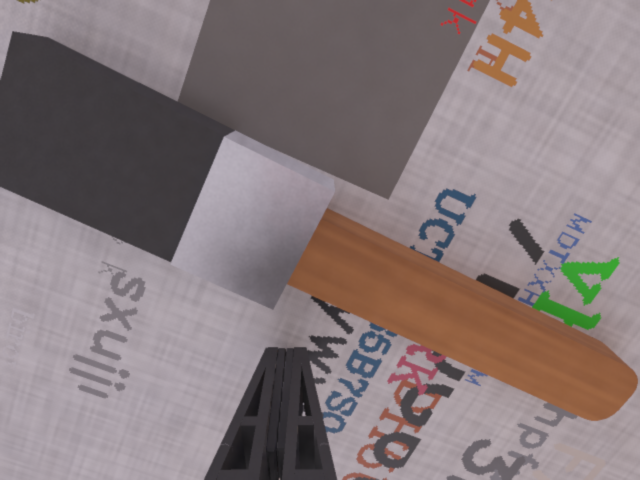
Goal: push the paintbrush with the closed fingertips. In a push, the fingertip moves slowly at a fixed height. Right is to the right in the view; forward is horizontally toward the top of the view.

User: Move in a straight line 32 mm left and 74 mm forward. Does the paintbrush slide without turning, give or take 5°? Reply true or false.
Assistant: false

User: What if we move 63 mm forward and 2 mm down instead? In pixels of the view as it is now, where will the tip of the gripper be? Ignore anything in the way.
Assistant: (280, 120)
